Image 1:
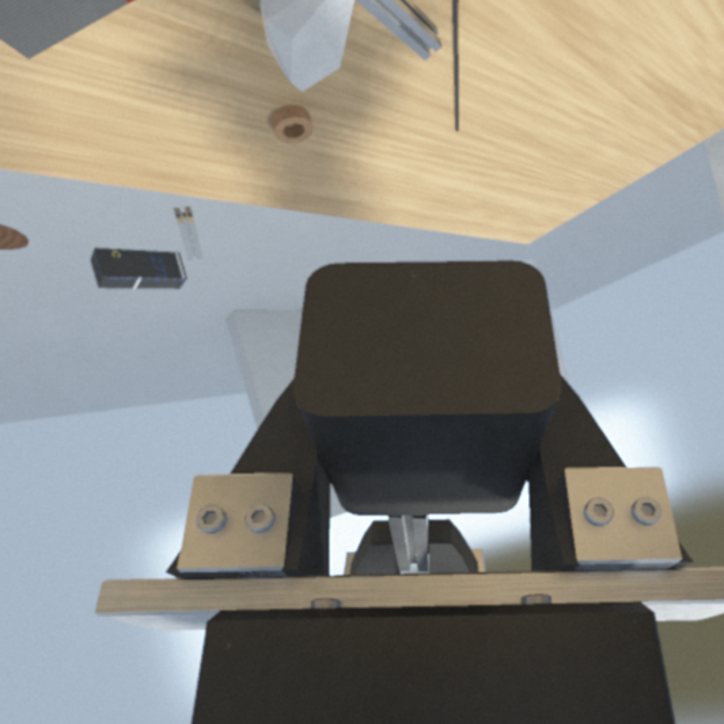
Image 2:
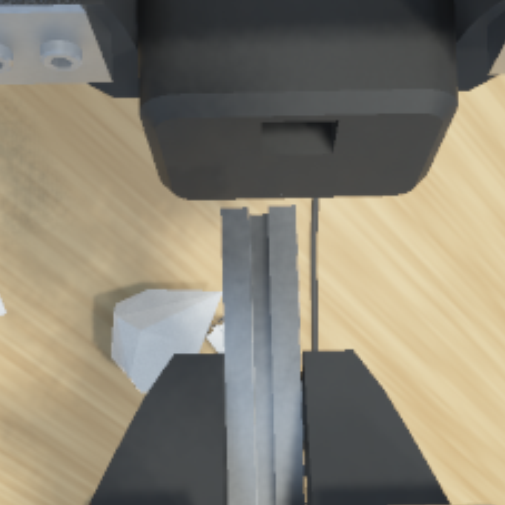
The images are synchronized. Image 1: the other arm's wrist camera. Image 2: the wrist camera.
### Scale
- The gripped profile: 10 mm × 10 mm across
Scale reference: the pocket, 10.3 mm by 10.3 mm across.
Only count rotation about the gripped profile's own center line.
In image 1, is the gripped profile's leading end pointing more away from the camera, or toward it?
toward
